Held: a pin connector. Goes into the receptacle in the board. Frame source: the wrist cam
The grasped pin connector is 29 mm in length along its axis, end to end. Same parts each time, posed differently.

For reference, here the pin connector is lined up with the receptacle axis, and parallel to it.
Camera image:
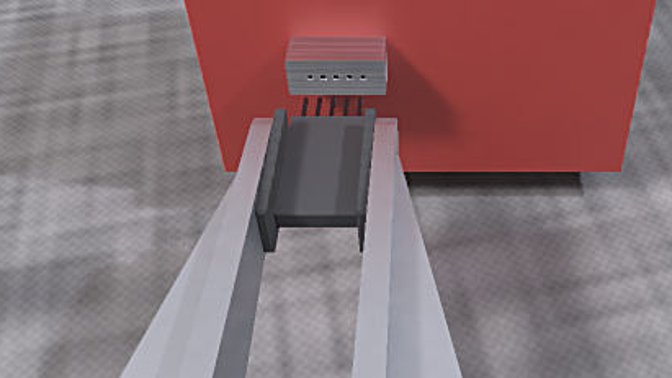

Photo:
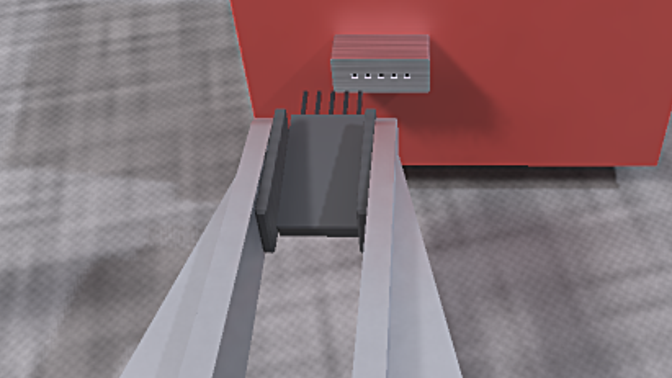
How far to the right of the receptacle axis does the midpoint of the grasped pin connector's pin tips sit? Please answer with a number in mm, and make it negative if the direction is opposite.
-8.7
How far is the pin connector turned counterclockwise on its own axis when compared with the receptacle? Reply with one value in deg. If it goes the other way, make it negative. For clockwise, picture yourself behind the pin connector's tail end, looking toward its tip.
0.0
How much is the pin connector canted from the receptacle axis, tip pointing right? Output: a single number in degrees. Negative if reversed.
-1.0
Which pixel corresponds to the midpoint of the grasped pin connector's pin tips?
(333, 92)
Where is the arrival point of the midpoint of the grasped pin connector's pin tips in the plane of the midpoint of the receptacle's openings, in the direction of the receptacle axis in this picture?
(336, 67)

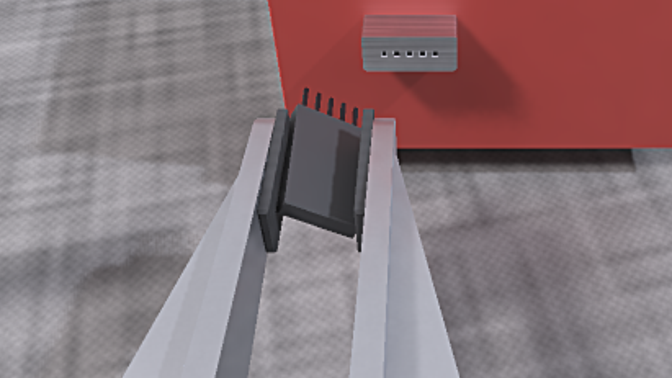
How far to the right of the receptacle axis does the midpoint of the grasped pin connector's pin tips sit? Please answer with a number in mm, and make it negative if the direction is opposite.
-14.3
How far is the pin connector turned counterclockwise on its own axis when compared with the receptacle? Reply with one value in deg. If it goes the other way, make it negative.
-30.4
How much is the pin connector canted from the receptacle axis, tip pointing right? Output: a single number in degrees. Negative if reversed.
-1.4
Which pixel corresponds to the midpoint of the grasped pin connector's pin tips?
(331, 99)
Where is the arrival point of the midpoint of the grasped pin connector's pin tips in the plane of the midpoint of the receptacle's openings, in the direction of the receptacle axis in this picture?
(337, 51)

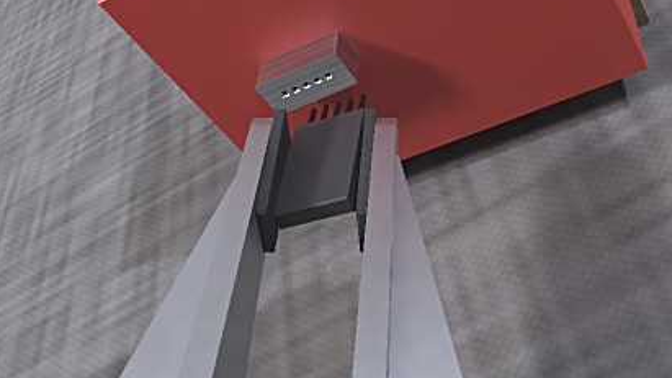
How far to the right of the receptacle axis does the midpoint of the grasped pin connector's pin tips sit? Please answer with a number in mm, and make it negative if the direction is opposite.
6.7
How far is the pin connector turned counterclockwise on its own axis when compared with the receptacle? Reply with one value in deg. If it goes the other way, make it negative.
-7.1
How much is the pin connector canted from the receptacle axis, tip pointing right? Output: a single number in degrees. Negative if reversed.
3.7
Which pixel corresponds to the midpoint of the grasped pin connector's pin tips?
(338, 102)
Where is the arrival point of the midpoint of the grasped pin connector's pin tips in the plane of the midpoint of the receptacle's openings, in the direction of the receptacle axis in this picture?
(342, 70)

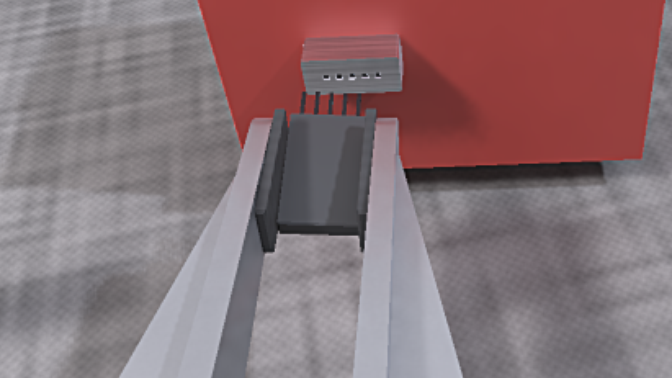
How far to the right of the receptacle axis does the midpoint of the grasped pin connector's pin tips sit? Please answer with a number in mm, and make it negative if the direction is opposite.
-3.3
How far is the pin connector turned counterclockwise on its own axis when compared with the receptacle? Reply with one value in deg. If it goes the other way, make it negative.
-7.4
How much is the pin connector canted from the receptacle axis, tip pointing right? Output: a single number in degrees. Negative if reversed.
-1.9
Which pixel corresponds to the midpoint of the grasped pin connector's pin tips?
(331, 93)
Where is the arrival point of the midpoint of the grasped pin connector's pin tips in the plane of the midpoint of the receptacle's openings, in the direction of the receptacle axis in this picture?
(335, 67)

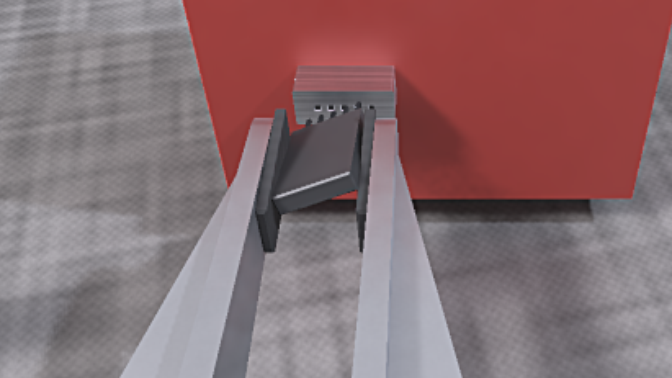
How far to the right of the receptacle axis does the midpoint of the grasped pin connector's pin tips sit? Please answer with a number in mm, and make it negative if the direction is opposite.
-1.8
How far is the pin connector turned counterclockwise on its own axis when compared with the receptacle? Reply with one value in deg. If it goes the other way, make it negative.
20.7
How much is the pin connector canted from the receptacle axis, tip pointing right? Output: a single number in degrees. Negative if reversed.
2.6
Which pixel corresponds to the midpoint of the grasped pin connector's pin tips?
(334, 112)
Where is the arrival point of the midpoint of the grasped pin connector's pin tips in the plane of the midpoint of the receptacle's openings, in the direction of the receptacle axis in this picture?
(334, 109)

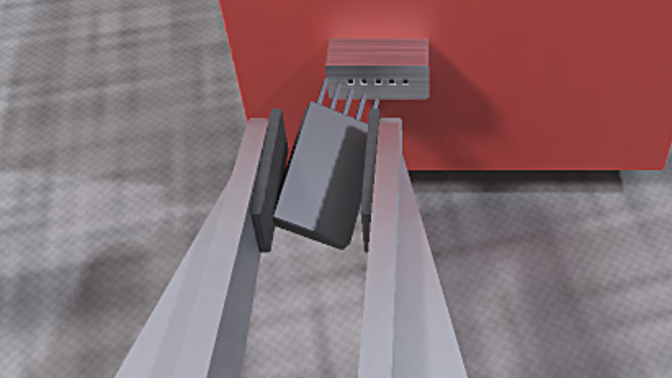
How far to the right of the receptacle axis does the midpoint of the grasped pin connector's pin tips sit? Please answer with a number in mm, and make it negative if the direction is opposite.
-4.7
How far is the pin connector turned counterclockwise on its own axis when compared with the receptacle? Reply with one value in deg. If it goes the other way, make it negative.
-26.7
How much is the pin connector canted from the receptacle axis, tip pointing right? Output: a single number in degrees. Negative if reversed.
9.7
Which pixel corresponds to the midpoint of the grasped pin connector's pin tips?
(351, 89)
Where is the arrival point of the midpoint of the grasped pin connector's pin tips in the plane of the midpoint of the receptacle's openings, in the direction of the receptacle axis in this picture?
(352, 85)

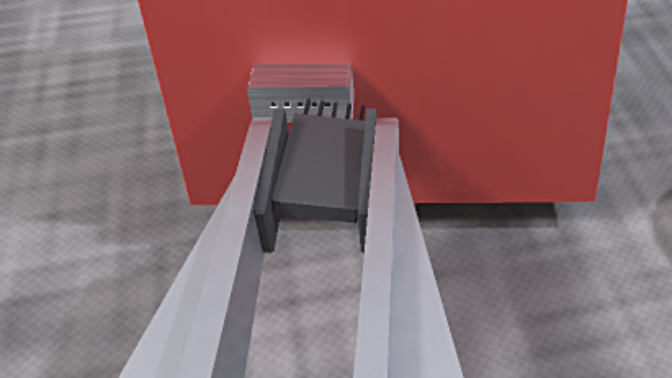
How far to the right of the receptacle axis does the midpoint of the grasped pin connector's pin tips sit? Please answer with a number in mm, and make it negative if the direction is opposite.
6.6
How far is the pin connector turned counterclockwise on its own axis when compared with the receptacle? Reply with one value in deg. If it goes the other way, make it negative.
-7.1
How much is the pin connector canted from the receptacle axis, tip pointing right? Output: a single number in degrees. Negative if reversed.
2.6
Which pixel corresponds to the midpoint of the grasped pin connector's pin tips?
(336, 103)
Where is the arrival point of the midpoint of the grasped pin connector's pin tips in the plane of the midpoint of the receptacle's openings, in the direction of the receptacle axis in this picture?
(336, 102)
